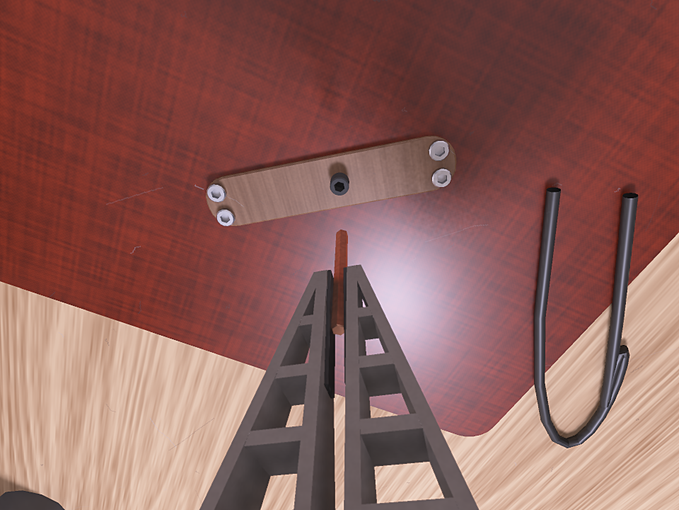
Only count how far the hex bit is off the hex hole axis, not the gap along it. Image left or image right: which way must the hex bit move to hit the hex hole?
Image left

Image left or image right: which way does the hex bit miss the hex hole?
Image right

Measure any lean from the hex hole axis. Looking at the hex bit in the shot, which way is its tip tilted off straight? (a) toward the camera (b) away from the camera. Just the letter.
a

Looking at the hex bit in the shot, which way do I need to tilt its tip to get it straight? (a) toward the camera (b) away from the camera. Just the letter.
b

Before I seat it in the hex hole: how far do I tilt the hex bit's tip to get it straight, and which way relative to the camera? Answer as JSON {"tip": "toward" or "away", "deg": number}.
{"tip": "away", "deg": 7}

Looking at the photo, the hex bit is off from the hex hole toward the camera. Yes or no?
No

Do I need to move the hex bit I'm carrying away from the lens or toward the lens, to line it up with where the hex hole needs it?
I need to move it toward the lens.

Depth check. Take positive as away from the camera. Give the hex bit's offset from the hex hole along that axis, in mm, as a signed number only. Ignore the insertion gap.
+3
